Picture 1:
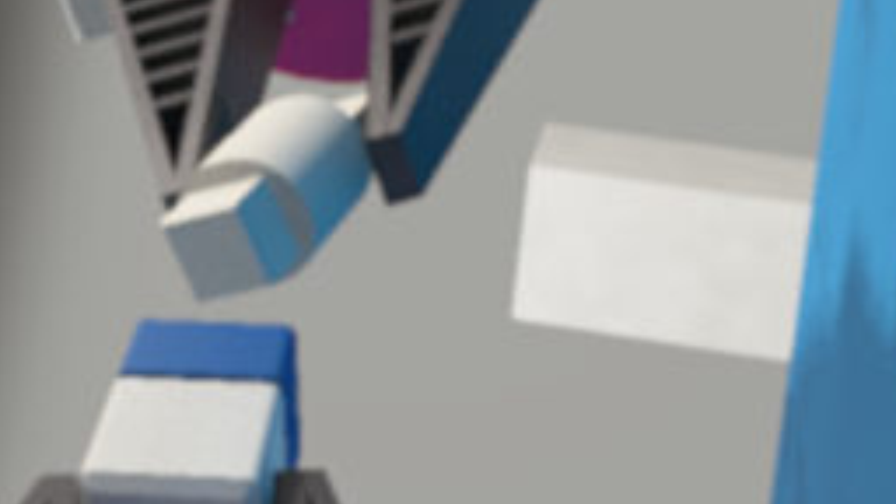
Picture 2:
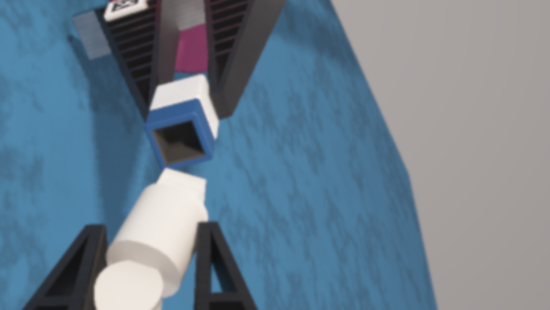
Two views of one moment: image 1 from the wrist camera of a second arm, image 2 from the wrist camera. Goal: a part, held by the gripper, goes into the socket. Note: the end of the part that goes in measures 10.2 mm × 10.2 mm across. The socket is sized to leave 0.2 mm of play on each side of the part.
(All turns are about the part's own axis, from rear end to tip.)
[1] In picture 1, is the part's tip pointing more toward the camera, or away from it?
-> toward
